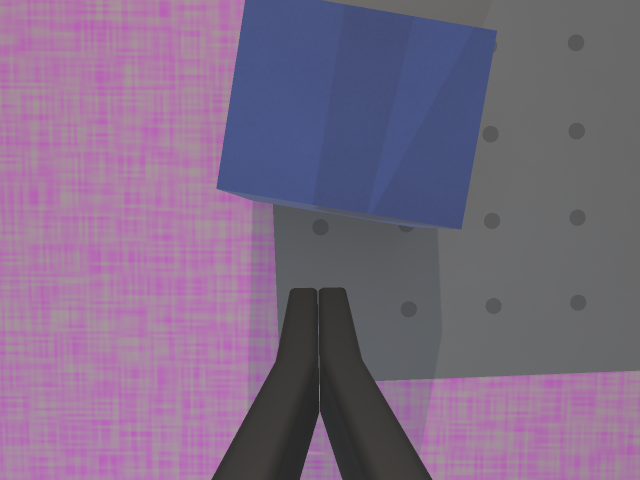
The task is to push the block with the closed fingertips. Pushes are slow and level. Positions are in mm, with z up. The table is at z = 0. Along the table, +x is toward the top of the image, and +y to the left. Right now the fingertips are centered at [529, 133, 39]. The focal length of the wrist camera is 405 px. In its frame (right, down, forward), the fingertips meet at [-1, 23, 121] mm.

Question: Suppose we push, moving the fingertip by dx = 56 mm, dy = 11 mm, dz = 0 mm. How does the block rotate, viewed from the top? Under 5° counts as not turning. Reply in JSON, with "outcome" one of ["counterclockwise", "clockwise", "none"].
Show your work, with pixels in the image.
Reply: The push goes from [318, 317] to [281, 129].
In the image, it goes mostly up.
The center of mass is at [347, 134]. Projected to the push's height, it's at [349, 127].
The push's line passes left of the center of mass.
Pushing up, left of the center of mass, turns it clockwise.
Answer: {"outcome": "clockwise"}
